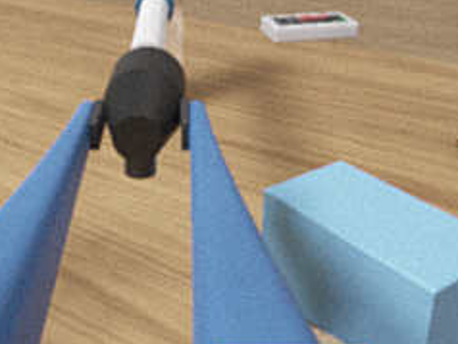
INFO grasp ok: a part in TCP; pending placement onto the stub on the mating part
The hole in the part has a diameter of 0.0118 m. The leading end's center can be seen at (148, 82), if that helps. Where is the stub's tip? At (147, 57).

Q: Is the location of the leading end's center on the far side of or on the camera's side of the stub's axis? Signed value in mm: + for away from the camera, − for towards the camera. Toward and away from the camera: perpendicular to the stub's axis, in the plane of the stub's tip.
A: -2

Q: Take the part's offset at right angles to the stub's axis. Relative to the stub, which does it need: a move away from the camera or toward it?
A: away
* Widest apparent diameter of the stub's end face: 34 px
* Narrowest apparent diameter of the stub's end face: 32 px
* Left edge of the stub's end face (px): (130, 54)
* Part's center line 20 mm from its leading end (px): (143, 107)
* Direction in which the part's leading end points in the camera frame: [0.02, -0.38, 0.92]
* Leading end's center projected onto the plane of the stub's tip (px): (152, 52)
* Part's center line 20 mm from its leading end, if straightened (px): (145, 108)
